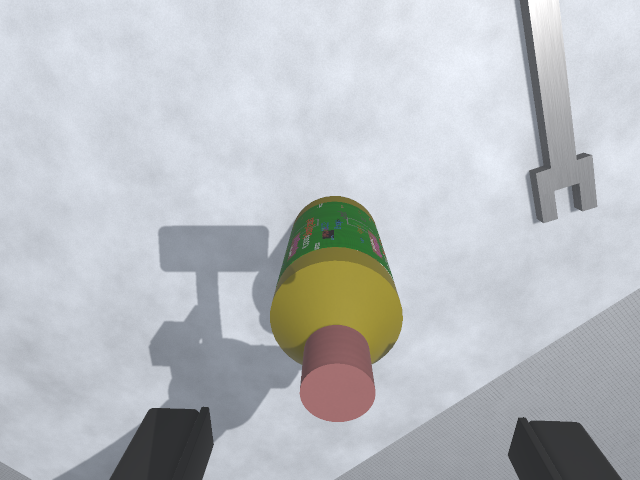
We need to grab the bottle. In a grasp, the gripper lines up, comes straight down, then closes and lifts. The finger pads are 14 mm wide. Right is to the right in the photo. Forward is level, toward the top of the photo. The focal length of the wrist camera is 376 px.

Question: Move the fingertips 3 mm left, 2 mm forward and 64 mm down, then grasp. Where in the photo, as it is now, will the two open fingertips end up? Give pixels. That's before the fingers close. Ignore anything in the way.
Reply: (247, 296) and (436, 301)

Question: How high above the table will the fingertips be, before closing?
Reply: 126 mm

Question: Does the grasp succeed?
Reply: No

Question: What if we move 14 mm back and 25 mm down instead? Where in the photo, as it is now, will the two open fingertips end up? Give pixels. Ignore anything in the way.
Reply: (237, 393) and (469, 400)
